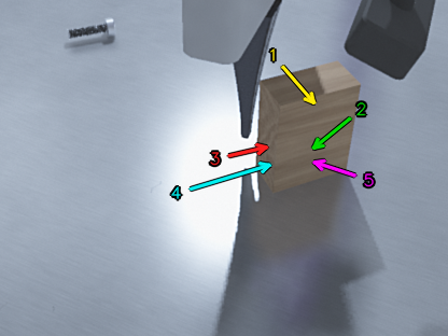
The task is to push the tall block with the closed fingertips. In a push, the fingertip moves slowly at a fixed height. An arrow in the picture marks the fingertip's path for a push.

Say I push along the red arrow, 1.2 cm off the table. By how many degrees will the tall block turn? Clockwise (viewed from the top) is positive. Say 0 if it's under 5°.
12
